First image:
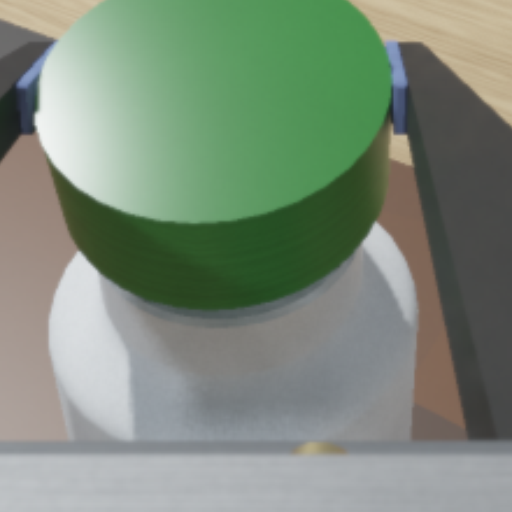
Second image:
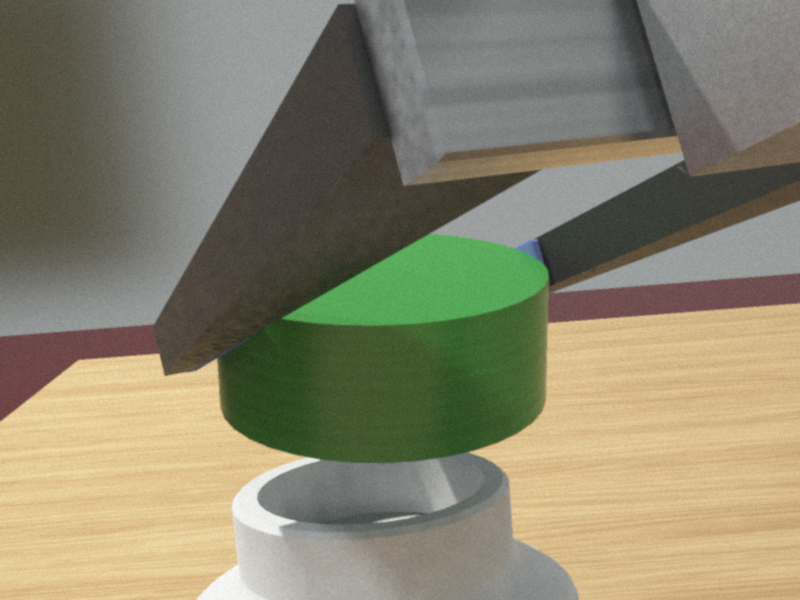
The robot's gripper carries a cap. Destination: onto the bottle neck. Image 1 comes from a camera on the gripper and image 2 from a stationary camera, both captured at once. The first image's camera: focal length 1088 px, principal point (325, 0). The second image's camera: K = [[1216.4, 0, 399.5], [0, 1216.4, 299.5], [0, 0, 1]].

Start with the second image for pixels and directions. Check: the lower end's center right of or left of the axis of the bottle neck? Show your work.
Lower end at (383, 395), bottle neck at (370, 484)
Gap along the axis ≈ 17.1 mm
Pushed straight on, it lands at (391, 490)
Its miss has a component of 20.5 px right
Scale that way ≈ 5.67 px/mm
Offset = 20.5 / 5.67 = 3.6 mm
Answer: right
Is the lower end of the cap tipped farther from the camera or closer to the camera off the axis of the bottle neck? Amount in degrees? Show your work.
If it were straight, the cap would be seen about 76° from end-on
It's seen about 68° from end-on
Its back end leans 76 - 68 = 8° closer to the camera, so its lower end points farther from the camera
Answer: farther, 8 degrees
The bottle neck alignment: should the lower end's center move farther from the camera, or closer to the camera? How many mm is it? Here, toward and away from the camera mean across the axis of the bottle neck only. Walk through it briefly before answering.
The second image: lower end at (383, 395), bottle neck at (370, 484)
The first image: lower end at (226, 168), bottle neck at (228, 217)
Let g be the gap along the axis, d the offset away from the second image's camera, and s the offset to the right in the second image
s ≈ 3.6 mm
In the second image it looks 14.9 mm out along the axis: 0.95 g + 0.31 d = 14.9
In the first image it looks 0.2 mm across the axis (right is positive): 0.6 d + 0.8 s = 0.2
Solving: g = 17.1 mm, d = -4.5 mm
Answer: farther, 4.5 mm
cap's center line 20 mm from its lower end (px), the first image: (215, 87)
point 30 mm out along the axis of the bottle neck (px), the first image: (219, 87)
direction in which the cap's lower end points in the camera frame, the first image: [0.02, 0.75, 0.66]
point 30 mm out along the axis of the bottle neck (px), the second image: (355, 319)
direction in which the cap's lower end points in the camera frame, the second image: [0.02, 0.96, 0.29]
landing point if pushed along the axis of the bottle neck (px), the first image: (231, 240)
